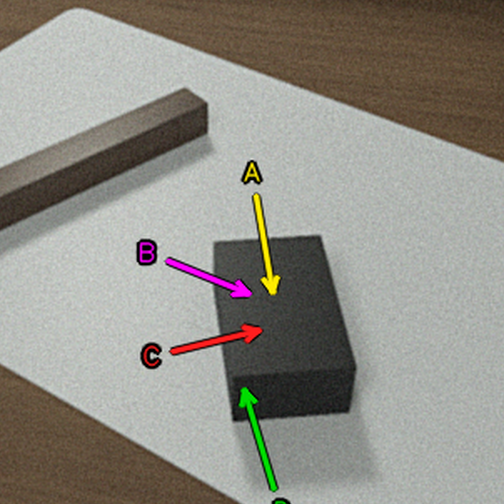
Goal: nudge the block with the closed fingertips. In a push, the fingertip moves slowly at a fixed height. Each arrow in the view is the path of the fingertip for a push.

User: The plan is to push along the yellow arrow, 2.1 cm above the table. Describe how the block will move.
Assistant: It slides along with almost no turn.

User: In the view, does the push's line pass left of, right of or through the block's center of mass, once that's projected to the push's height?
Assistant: Through it

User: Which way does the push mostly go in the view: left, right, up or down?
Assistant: down

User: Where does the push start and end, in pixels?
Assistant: From (256, 196) to (272, 291)
